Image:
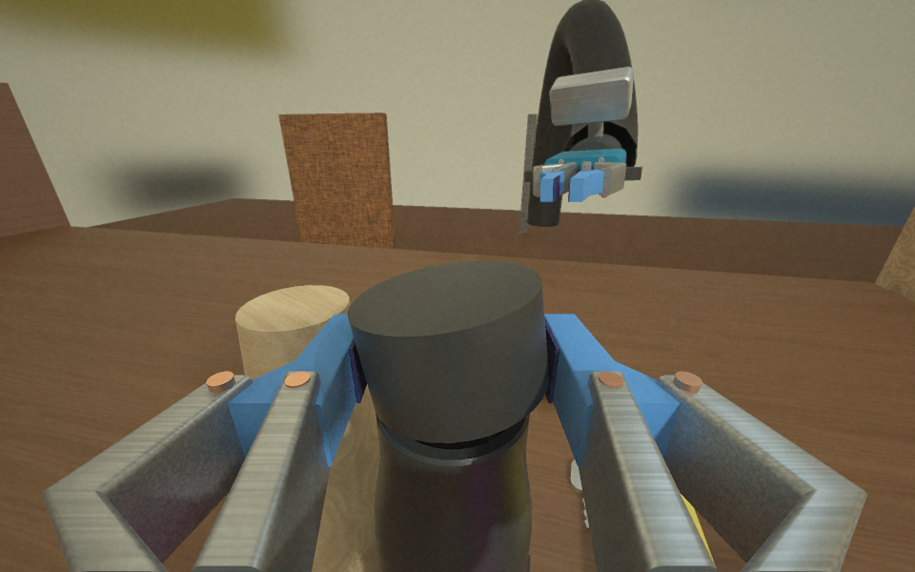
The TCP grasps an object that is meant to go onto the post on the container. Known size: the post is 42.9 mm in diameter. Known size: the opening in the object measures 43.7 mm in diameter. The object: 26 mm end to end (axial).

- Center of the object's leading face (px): (459, 377)
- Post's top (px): (452, 398)
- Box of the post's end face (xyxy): [378, 357, 526, 459]
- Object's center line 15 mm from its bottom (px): (451, 329)
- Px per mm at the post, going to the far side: 2.4
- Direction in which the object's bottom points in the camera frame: [0.16, 0.93, 0.34]
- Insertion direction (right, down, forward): [0.00, 0.92, 0.40]
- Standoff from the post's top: 7 mm
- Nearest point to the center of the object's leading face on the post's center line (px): (452, 378)
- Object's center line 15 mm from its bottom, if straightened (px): (460, 330)
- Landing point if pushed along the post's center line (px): (459, 397)
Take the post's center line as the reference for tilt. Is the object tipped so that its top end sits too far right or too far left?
left
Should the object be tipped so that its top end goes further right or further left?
right
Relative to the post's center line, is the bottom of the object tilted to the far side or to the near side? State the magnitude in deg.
3° to the near side
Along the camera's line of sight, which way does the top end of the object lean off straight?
Away from the camera
